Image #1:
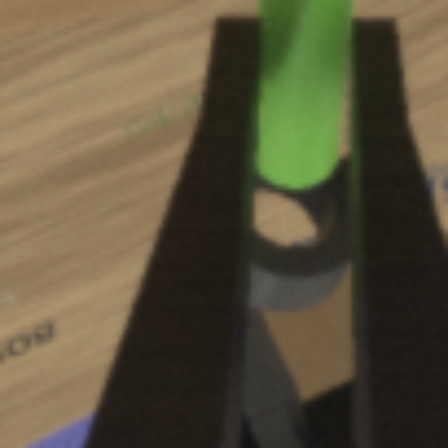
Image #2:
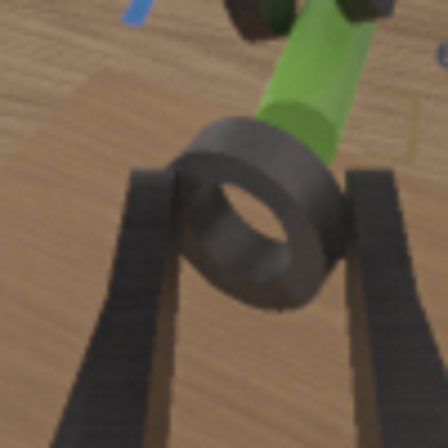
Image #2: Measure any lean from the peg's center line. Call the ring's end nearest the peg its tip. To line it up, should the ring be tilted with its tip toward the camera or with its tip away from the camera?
Tilt it 6° with its tip away from the camera.
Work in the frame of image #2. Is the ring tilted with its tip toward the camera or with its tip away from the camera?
It's tilted 6° with its tip toward the camera.
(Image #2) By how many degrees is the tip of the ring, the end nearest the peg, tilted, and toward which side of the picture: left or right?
14° to the right
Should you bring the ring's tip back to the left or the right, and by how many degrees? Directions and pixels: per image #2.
The left, 14°
